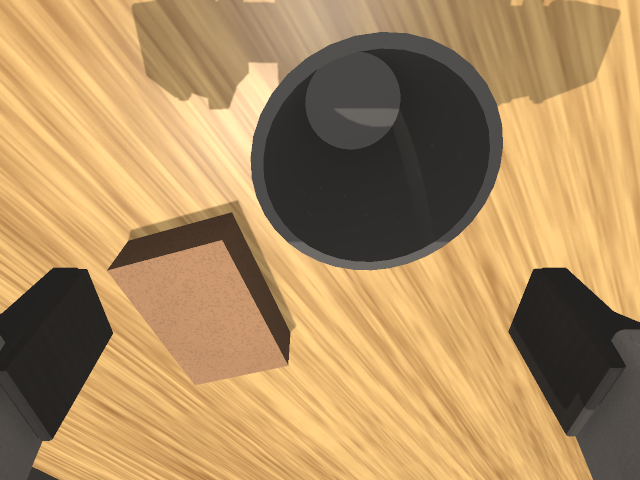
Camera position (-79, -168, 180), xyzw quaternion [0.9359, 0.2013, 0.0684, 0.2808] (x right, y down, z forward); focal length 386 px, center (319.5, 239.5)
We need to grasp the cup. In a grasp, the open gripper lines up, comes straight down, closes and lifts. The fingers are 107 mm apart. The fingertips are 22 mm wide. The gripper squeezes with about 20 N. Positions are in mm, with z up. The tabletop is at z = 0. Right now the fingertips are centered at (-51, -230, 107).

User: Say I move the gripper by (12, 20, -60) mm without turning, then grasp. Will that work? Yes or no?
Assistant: Yes
